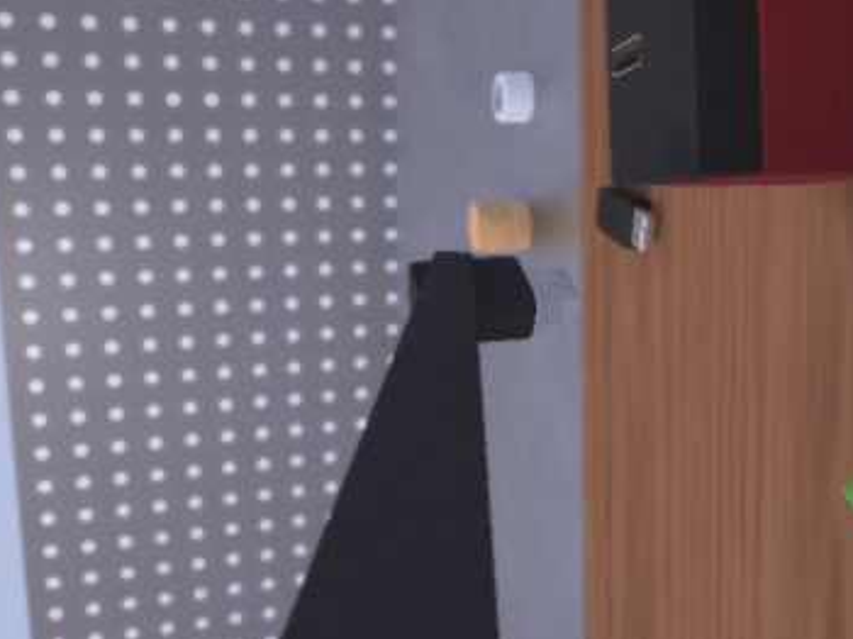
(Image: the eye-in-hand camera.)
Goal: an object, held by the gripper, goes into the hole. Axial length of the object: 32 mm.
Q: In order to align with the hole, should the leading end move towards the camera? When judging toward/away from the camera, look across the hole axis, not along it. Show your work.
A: Leading end at [571, 292], hole at [626, 56]
Gap along the axis ≈ 21.0 mm
Pushed straight in, it lands at [665, 287]
Its miss has a component of 40.7 px towards the camera
Scale that way ≈ 2.0 px/mm
Offset = 40.7 / 2.0 = 20.4 mm
Answer: no
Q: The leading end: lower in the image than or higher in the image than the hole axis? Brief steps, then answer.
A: Leading end at [571, 292], hole at [626, 56]
Gap along the axis ≈ 21.0 mm
Pushed straight in, it lands at [665, 287]
Its miss has a component of 231.5 px down in the image
Scale that way ≈ 4.54 px/mm
Offset = 231.5 / 4.54 = 51.0 mm
Answer: lower
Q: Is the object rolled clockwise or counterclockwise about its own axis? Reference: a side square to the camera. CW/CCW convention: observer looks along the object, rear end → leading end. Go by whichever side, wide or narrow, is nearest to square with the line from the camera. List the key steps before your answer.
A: Across its leading end, its midline runs from [569, 304] to [573, 281]
Square to the camera, that would run from [572, 306] to [570, 279]
So it's rolled about 33° clockwise
Answer: clockwise
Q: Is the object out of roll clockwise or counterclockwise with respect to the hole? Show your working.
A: Across its leading end, its midline runs from [569, 304] to [573, 281]
Matched to the hole, that would run from [572, 306] to [571, 279]
So it's rolled about 28° clockwise
Answer: clockwise
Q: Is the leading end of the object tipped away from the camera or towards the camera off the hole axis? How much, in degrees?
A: towards, 1 deg
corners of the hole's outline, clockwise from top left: [613, 50], [639, 35], [640, 62], [613, 75]
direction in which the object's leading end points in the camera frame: [0.97, -0.04, 0.23]
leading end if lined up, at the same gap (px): [539, 53]
